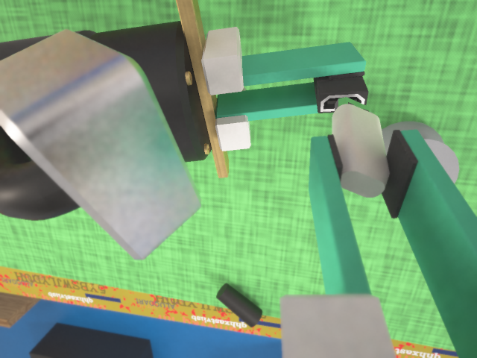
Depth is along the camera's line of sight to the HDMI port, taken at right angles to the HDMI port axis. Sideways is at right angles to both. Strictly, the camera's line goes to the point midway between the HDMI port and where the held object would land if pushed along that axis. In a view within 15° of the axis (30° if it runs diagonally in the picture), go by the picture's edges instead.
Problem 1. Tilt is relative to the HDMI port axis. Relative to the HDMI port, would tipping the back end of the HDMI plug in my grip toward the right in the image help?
Yes
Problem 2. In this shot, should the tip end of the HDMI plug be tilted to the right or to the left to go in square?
It should be tilted to the left.
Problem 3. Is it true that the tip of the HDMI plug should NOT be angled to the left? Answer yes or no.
no
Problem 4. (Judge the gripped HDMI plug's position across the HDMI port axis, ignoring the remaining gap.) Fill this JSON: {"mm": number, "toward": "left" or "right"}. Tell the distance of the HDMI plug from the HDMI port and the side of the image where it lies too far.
{"mm": 4, "toward": "right"}
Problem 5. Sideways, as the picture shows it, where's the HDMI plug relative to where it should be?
Too far right
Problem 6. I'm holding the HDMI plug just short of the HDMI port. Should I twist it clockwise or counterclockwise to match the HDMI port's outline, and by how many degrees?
Counterclockwise, 25 degrees.
